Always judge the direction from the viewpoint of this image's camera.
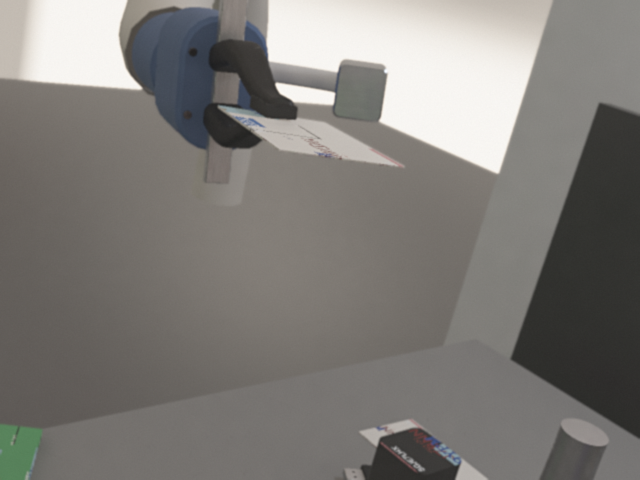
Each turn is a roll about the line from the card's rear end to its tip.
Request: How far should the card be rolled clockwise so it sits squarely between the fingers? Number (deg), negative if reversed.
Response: -5
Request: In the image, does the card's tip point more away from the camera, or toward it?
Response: toward
